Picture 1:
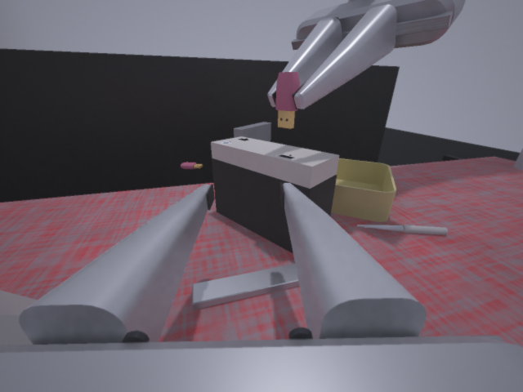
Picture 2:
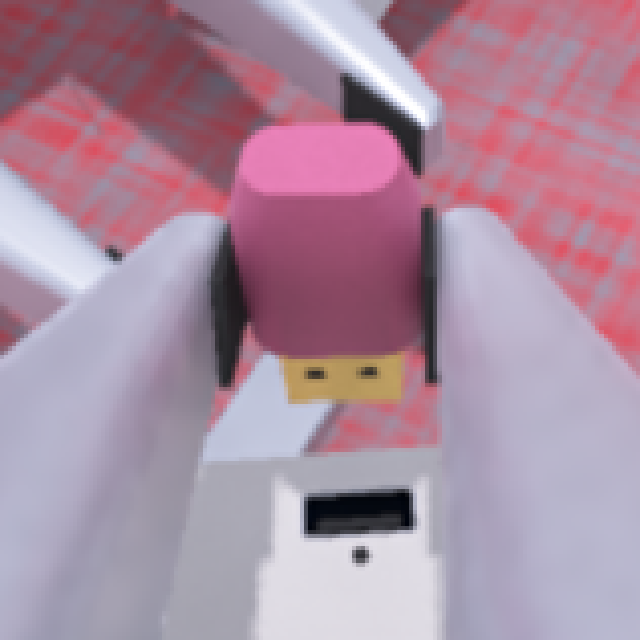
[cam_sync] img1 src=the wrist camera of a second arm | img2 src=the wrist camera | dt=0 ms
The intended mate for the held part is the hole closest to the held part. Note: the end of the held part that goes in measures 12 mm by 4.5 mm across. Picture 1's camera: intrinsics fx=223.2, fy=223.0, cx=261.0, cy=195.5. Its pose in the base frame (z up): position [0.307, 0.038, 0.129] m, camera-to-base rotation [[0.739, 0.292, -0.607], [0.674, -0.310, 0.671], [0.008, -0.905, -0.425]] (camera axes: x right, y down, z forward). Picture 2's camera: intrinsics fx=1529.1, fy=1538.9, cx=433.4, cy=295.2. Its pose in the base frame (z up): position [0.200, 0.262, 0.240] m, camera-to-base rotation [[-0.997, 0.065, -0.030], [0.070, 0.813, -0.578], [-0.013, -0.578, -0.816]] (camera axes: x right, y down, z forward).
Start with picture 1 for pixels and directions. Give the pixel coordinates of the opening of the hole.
[286, 156]
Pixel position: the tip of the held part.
[285, 127]
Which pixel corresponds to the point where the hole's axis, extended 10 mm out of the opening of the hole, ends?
[287, 144]
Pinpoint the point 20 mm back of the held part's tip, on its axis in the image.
[287, 98]
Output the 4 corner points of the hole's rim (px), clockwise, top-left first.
[278, 155], [282, 154], [294, 157], [290, 158]
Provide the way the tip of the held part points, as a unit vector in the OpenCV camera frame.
[-0.01, 0.90, 0.43]
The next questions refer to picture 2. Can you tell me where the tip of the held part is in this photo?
[345, 384]
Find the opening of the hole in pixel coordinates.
[358, 513]
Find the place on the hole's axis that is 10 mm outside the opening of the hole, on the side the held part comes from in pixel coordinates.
[354, 470]
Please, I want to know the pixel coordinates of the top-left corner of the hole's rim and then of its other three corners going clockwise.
[303, 496], [412, 489], [415, 529], [304, 537]
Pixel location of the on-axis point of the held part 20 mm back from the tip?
[332, 270]
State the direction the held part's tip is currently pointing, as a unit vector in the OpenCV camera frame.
[0.01, 0.58, 0.82]
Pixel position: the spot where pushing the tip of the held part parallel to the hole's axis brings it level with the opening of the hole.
[357, 489]
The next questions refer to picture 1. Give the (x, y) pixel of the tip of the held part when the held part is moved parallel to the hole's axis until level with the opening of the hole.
[284, 157]
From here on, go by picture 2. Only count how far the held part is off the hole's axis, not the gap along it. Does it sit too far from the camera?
Yes.
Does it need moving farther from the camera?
No.
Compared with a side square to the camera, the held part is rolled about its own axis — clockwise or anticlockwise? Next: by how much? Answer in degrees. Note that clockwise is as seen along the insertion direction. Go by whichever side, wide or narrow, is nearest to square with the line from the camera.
6° clockwise
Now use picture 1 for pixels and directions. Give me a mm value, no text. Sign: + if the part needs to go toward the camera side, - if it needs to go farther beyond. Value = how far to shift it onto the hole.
-2.5
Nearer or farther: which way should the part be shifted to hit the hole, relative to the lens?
Farther
